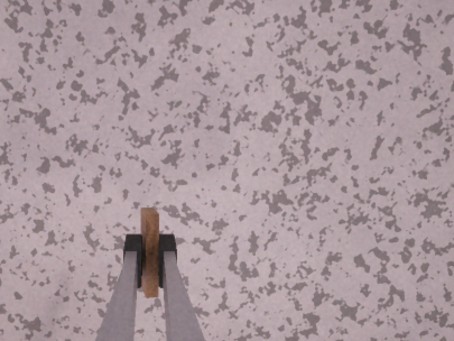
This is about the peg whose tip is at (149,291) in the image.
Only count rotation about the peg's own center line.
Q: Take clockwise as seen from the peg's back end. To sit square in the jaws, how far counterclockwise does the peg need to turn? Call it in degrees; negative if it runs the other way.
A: -12.2
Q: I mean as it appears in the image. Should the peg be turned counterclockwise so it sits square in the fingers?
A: no
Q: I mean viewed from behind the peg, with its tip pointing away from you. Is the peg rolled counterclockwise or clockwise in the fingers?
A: counterclockwise
